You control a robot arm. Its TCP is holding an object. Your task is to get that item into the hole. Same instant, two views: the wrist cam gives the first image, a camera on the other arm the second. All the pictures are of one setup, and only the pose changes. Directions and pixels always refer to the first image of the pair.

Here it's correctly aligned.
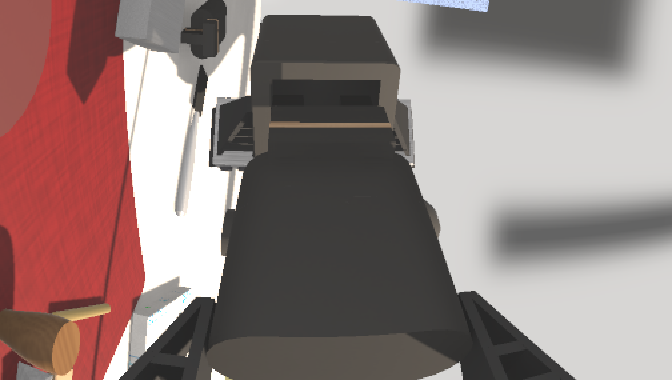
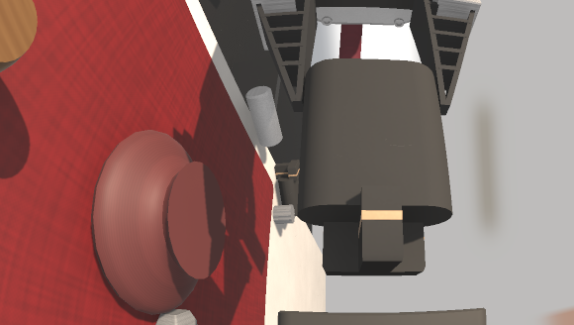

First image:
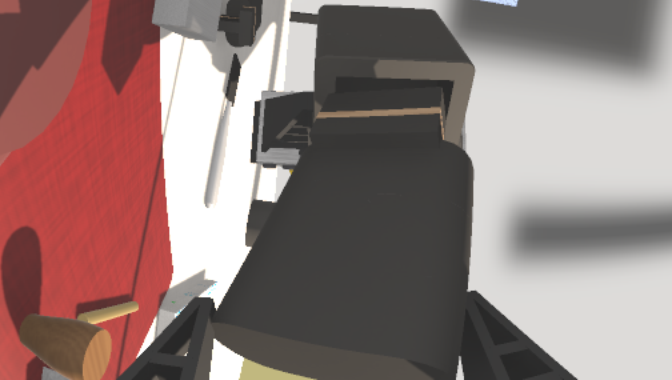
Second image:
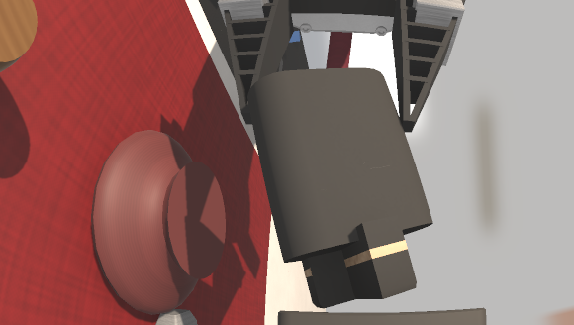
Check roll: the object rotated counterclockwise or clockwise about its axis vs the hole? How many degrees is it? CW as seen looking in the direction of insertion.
Counterclockwise, 16°
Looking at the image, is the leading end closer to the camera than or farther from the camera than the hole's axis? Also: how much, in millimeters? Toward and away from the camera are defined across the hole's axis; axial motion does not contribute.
Closer, 2 mm
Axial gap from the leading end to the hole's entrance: 5 mm
